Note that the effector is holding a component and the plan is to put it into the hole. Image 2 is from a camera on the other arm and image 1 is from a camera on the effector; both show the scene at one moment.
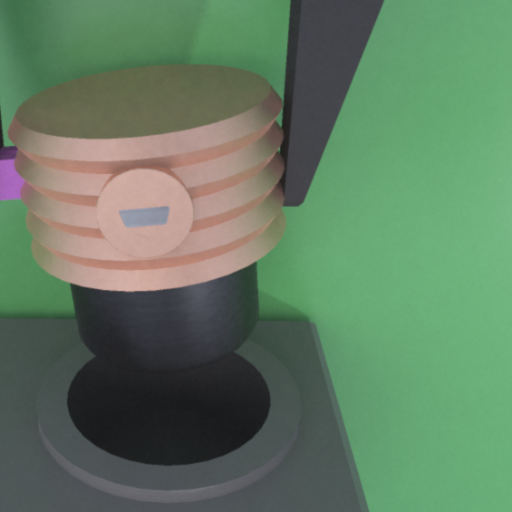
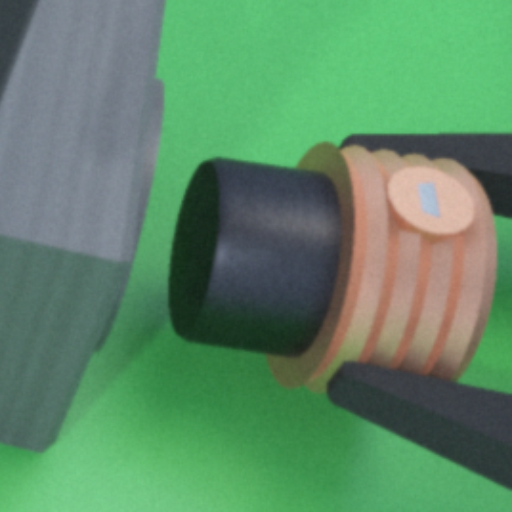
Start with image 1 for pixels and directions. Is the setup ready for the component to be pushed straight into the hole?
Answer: Not yet. Swing the component's tail end 5.9° to the right, pivoting on its leading end. Move the component 4 mm toward the viewer. Then push it straight in.
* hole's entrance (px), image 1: (168, 393)
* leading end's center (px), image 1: (169, 322)
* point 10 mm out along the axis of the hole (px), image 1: (169, 346)
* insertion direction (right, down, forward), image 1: [-0.01, 0.88, 0.48]
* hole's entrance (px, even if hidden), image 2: (126, 216)
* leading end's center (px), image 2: (192, 248)
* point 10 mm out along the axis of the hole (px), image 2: (187, 230)
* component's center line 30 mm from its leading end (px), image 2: (376, 275)
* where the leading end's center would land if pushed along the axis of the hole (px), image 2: (120, 231)
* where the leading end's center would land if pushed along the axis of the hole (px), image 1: (168, 378)
